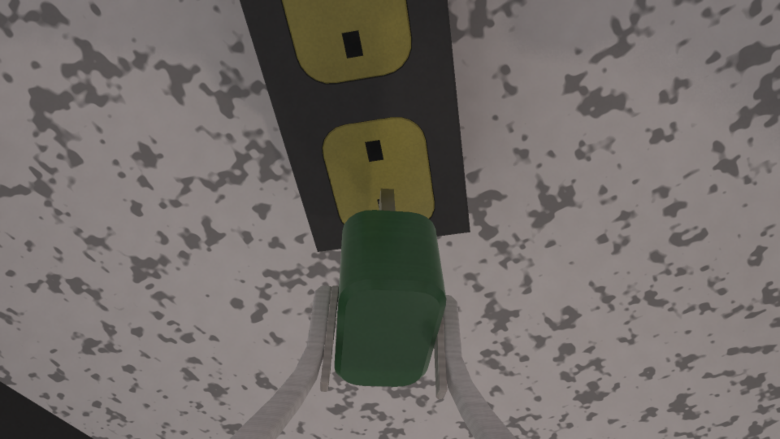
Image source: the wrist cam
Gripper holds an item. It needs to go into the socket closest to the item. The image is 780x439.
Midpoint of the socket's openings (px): (380,180)
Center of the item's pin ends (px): (382,222)
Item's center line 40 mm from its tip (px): (386,324)
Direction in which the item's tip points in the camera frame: [-0.03, -0.66, 0.75]
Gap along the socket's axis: 16 mm
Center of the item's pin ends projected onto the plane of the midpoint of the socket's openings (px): (383,197)
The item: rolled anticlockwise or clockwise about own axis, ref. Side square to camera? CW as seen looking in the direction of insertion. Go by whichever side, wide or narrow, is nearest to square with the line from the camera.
Clockwise
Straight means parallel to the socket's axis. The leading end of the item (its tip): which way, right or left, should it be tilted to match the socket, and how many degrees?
Right, 3°
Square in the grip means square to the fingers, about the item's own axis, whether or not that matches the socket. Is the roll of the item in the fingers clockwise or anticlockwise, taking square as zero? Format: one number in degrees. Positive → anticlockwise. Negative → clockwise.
0
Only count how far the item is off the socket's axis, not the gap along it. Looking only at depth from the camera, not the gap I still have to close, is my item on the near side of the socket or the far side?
It's on the far side.
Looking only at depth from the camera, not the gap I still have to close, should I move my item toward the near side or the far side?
Toward the near side.
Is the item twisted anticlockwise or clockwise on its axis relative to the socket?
Clockwise
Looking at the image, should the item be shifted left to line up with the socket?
Yes
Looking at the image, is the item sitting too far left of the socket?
No
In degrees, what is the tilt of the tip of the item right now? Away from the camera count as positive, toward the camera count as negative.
-8°
